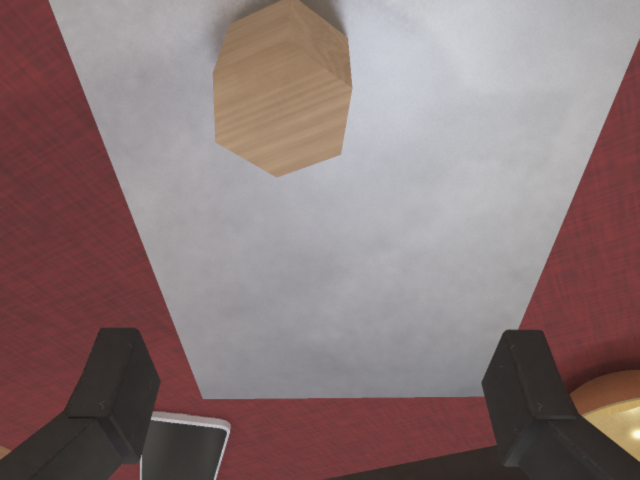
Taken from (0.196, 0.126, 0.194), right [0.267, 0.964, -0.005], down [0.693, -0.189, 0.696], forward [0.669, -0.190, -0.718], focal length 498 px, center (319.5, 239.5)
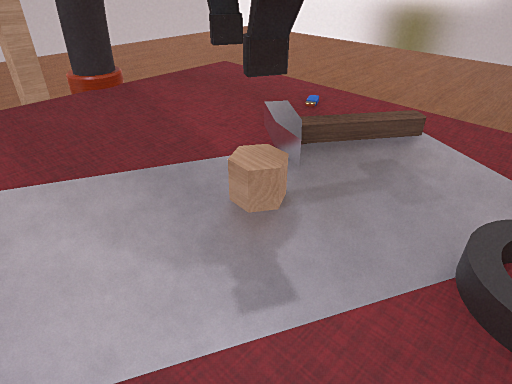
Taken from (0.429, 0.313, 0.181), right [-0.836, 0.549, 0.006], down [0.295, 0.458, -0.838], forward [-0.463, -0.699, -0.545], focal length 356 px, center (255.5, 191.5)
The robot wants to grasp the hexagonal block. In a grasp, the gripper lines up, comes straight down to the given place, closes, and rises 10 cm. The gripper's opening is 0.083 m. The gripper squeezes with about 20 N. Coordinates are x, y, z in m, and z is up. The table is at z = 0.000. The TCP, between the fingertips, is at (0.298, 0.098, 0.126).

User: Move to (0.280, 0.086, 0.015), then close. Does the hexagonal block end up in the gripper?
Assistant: Yes

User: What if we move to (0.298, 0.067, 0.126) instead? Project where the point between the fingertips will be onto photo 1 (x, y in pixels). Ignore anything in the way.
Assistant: (203, 374)

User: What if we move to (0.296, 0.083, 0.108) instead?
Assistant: (267, 305)

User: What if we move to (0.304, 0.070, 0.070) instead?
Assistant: (248, 238)

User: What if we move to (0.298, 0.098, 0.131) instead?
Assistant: (320, 372)
